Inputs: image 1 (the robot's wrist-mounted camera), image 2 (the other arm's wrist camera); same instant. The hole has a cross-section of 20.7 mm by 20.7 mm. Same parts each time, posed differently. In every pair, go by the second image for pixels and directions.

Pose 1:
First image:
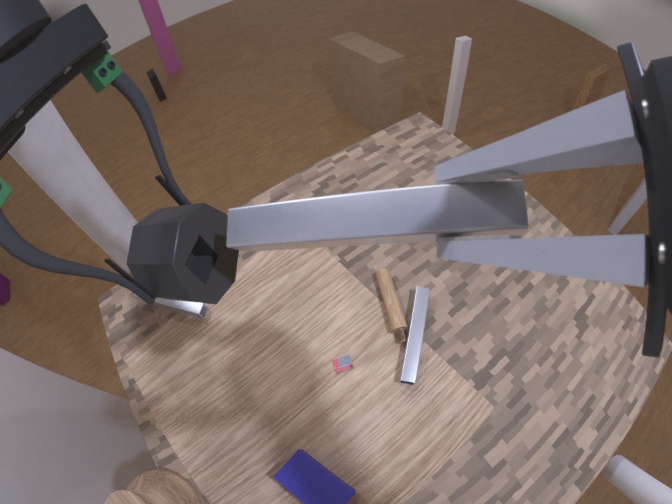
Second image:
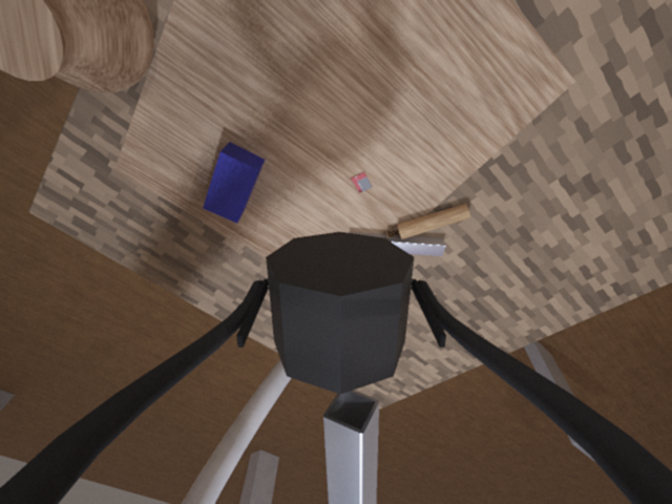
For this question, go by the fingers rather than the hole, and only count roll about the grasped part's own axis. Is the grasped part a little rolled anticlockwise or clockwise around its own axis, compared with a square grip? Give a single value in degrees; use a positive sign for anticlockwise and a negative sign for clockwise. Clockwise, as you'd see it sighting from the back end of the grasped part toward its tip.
-7

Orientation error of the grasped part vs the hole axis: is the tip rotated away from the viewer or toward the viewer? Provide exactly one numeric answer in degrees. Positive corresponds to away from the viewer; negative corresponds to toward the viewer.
+1
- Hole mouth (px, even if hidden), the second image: [325, 347]
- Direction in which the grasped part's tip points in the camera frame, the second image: [-0.03, -0.92, -0.38]
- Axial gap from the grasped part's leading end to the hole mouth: 27.1 mm

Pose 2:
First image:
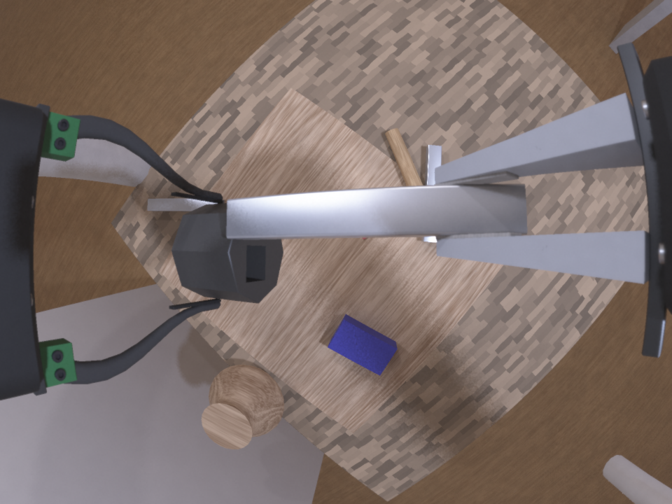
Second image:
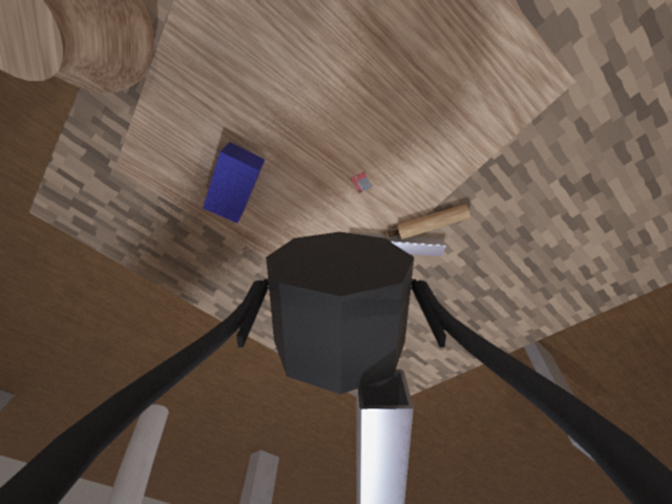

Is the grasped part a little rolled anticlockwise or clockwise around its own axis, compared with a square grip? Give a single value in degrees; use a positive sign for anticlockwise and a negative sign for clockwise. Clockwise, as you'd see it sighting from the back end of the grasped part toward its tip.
0

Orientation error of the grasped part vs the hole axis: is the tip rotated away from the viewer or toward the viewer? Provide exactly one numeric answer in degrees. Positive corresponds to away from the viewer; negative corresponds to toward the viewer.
+1
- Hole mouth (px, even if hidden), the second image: [325, 347]
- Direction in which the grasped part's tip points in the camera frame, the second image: [-0.03, -0.92, -0.39]
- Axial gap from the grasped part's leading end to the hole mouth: 1.9 mm

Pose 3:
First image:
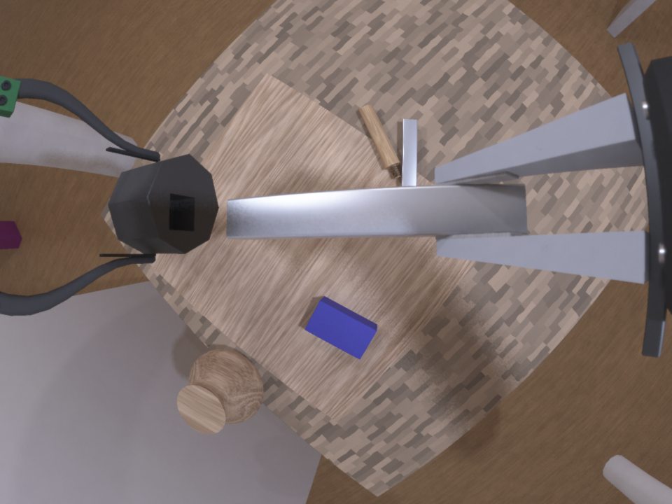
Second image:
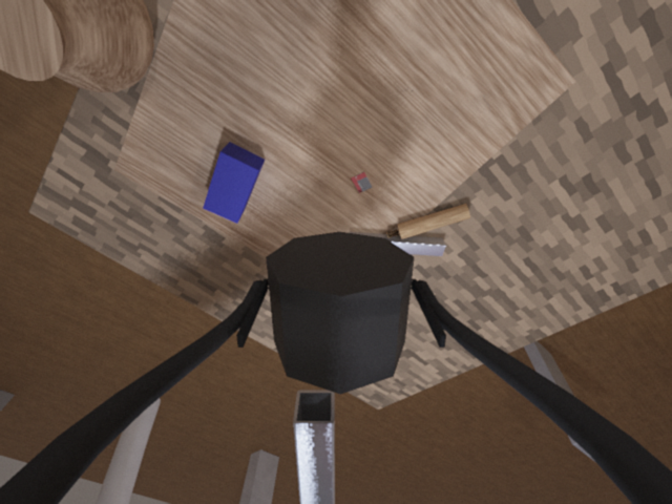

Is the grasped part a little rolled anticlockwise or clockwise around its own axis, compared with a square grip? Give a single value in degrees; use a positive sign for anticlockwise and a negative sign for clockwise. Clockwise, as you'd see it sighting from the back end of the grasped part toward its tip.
0

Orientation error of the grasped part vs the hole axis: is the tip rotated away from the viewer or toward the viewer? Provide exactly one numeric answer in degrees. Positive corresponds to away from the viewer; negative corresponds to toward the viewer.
-1
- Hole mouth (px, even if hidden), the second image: [325, 347]
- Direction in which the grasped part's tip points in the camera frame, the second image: [0.00, -0.91, -0.42]
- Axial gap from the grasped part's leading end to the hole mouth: 40.4 mm
